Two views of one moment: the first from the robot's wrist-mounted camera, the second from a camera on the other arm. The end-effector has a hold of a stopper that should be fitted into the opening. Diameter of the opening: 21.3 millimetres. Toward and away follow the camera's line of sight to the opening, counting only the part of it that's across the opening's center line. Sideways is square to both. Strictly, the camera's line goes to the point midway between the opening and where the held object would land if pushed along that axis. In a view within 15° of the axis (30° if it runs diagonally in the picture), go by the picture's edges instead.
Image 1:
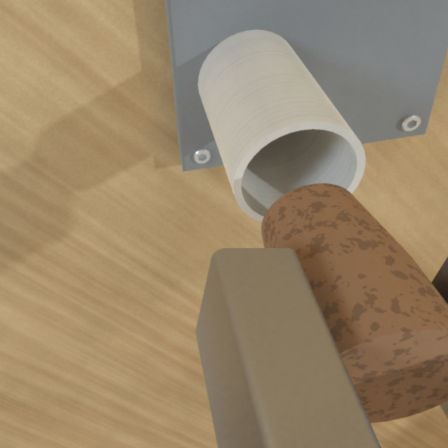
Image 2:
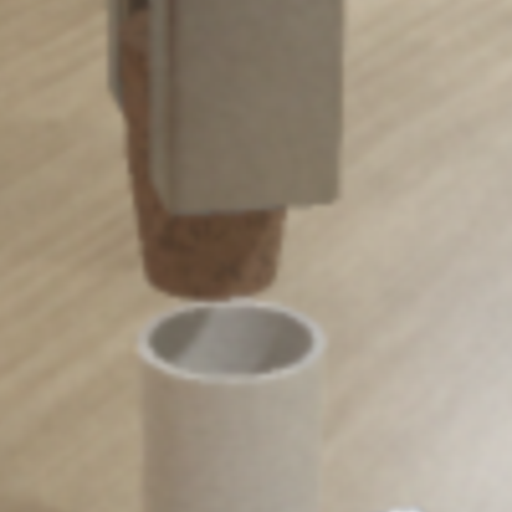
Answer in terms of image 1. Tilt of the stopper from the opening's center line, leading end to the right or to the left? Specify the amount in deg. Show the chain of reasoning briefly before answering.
Leading end at (308, 220)
30 mm back along its center line: (382, 363)
If it were straight, that would be at (378, 363)
The difference has a component of 4.0 px to the right
At about 7.93 px/mm, that's 4.0 / 7.93 = 0.5 mm
Its rear end leans asin(0.5 / 30) = 1° that way, so its leading end points to the left
Final answer: left, 1 degree
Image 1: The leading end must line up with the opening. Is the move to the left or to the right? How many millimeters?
right, 1.7 mm
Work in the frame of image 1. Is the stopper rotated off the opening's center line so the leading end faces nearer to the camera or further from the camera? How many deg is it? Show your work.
If it were straight, the stopper would be seen about 46° from end-on
It's seen about 46° from end-on
Its rear end leans 46 - 46 = 0°
Final answer: 0 degrees
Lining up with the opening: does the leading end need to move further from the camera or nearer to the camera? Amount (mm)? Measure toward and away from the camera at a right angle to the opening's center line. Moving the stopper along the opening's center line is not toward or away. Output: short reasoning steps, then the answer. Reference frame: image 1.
Image 1: leading end at (308, 220), opening at (298, 177)
Image 2: leading end at (210, 272), opening at (231, 339)
Let g be the gap along the axis, d the offset away from image 1's camera, and s the offset to the right in image 1
s ≈ -1.7 mm
In image 1 it looks 7.7 mm out along the axis: 0.66 g + 0.75 d + 0.01 s = 7.7
In image 2 it looks 8.5 mm out along the axis: 0.9 g - 0.31 d - 0.31 s = 8.5
Solving: g = 9.5 mm, d = 1.9 mm
Final answer: nearer, 1.9 mm
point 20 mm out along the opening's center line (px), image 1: (335, 250)
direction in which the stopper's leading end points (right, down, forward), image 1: [-0.02, -0.65, 0.76]
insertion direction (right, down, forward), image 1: [0.00, -0.65, 0.76]
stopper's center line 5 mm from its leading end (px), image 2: (210, 237)
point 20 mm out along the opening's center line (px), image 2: (231, 196)
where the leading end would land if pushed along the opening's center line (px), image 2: (211, 340)
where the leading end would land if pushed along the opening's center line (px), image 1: (292, 188)
